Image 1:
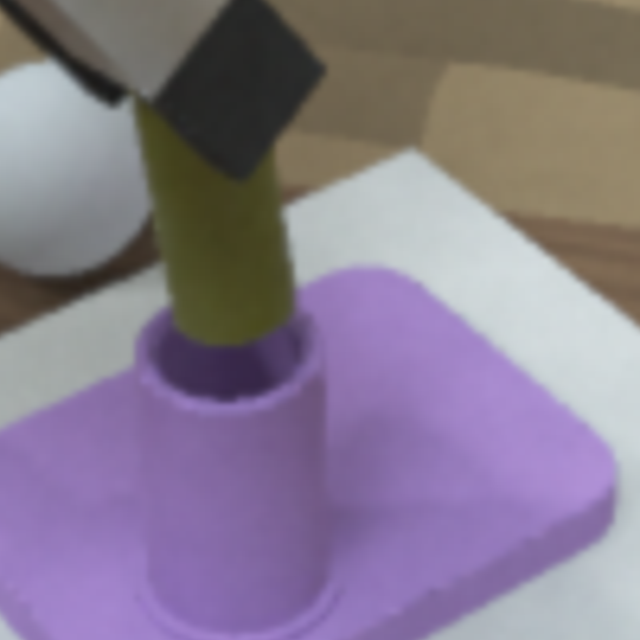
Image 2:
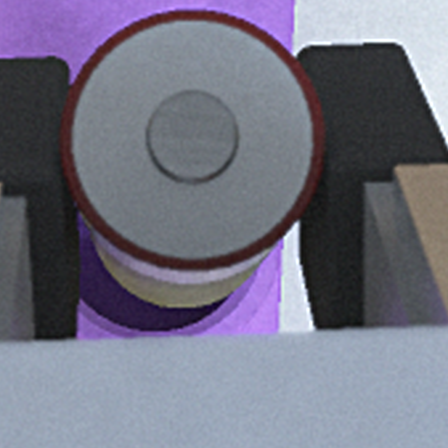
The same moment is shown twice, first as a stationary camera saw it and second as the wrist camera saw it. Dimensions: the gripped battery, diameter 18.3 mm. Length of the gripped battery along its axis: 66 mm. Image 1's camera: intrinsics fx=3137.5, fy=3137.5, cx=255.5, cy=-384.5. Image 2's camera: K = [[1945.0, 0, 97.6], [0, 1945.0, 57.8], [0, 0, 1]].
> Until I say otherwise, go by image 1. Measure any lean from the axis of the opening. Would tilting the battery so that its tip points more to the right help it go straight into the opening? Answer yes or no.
no
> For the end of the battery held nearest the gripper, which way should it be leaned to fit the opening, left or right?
right
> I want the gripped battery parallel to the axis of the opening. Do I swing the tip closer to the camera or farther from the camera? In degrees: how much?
1 degree farther
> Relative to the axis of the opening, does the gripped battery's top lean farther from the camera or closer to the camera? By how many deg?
1 degree farther
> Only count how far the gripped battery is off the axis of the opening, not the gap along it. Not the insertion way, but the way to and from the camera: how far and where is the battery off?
1.5 mm too close to the camera
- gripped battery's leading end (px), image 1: [235, 305]
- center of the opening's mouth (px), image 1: [228, 347]
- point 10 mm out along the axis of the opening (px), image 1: [226, 291]
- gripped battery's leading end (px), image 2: [181, 217]
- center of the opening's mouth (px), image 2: [154, 231]
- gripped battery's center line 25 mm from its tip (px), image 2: [184, 194]
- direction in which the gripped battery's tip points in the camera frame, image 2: [0.03, 0.16, 0.99]
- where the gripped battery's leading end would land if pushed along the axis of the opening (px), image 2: [173, 230]
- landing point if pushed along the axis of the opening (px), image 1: [237, 353]
